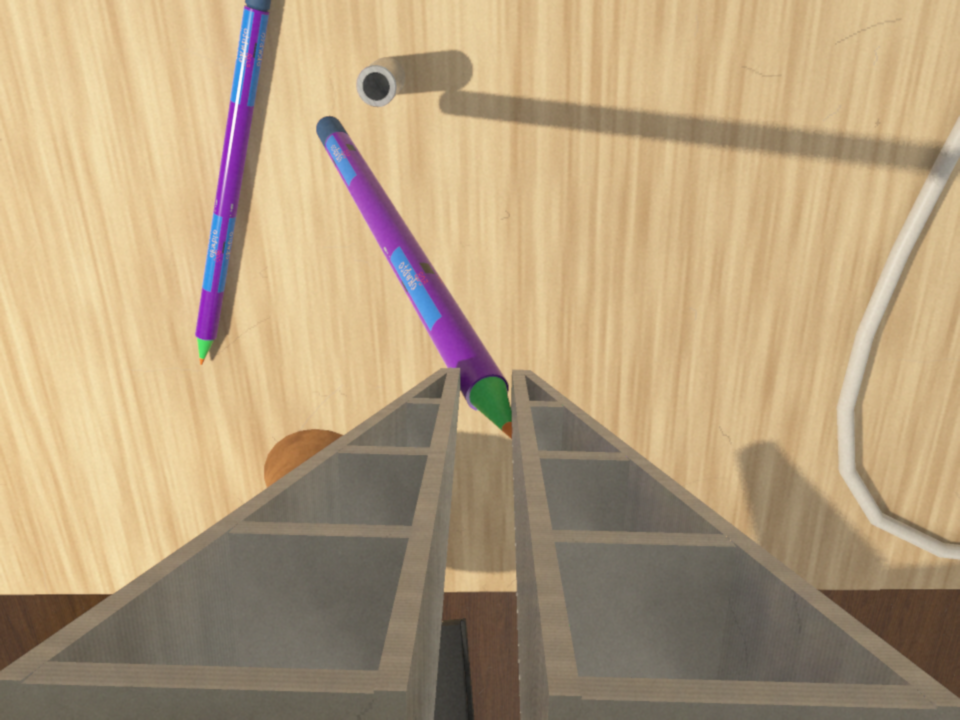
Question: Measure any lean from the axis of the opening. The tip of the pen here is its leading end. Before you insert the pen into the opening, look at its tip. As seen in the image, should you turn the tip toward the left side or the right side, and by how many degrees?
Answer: The right side, 21 degrees
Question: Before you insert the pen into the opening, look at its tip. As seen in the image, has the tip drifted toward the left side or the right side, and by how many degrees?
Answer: The left side, 21 degrees
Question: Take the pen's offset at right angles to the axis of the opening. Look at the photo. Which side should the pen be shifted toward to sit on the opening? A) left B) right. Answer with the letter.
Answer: B
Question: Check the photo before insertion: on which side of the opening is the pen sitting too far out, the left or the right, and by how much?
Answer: The left, 13.4 mm
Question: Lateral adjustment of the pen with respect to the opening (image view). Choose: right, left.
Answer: Right
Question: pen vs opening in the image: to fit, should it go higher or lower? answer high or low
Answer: high
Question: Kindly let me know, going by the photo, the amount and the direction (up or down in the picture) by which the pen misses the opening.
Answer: Down, 10.5 mm
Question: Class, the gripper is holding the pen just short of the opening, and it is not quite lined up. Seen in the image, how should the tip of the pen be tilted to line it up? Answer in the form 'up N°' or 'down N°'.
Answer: down 10°
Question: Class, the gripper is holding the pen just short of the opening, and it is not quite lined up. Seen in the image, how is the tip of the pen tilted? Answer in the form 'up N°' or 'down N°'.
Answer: up 10°
